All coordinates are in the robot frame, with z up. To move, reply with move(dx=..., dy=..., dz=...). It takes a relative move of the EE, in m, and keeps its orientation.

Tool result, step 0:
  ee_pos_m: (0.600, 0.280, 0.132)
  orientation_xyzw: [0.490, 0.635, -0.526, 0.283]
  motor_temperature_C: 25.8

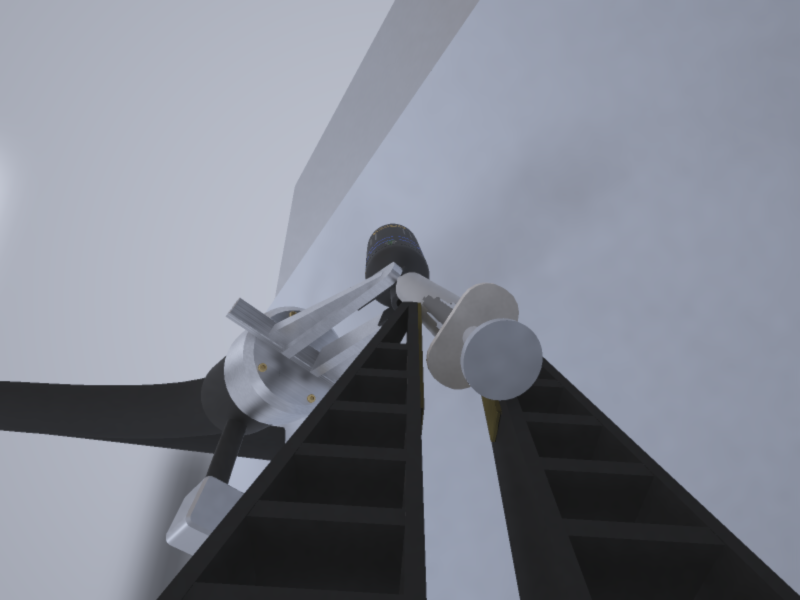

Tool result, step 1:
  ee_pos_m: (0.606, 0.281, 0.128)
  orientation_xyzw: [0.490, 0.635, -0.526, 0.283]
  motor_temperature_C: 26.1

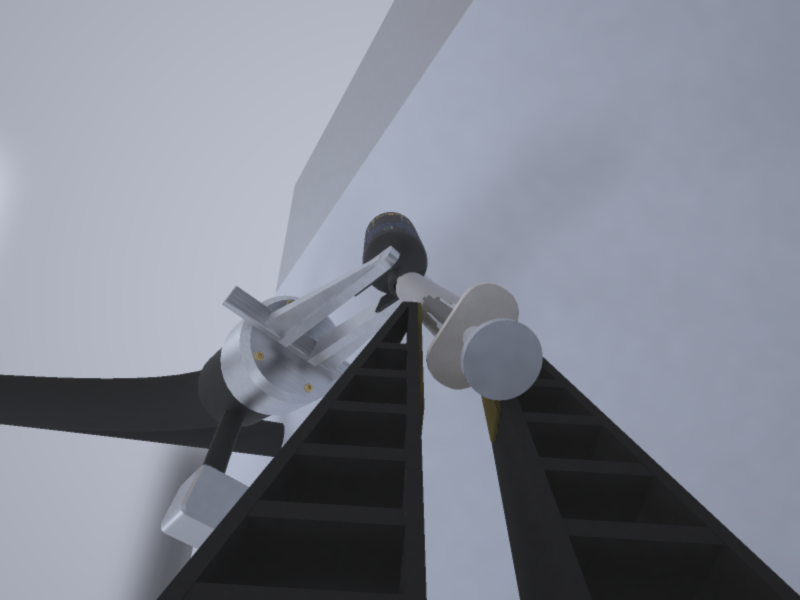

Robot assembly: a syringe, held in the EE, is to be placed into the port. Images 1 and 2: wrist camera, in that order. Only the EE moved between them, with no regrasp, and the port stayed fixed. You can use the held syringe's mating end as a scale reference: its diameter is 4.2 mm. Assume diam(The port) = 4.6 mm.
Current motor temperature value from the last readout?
26.1 C
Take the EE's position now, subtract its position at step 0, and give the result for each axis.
(0.006, 0.001, -0.004)
